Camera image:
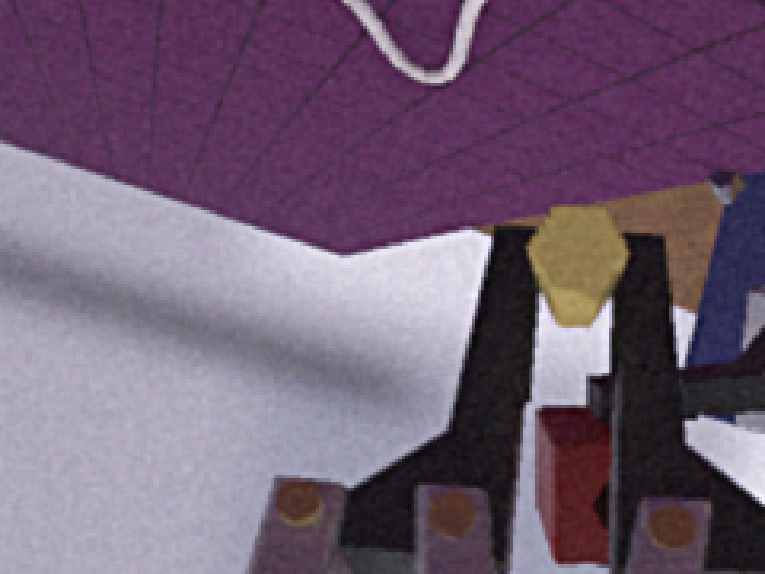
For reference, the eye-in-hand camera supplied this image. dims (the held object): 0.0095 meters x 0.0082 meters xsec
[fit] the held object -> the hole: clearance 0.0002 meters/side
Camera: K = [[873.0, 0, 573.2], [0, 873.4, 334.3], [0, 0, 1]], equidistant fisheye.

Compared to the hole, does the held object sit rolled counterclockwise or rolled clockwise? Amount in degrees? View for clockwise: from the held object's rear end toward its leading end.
Clockwise, 4°
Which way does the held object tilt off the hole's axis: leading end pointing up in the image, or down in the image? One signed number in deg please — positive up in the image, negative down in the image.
-13
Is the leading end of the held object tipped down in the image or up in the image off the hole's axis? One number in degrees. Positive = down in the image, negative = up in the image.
13
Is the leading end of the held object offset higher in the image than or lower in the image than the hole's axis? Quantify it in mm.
Higher, 33.2 mm
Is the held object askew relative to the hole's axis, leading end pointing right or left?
Right
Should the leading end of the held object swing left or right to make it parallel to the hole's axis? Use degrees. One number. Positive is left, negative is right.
8
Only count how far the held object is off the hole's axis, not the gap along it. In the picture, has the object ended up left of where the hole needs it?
Yes
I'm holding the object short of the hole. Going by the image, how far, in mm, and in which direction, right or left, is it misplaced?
7.8 mm, left
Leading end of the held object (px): (575, 300)
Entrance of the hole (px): (621, 505)
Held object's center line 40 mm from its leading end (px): (577, 261)
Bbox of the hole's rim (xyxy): [592, 479, 650, 530]
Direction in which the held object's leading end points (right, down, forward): [0.00, 0.06, 1.00]
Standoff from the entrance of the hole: 2.2 mm
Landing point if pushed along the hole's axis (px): (573, 298)
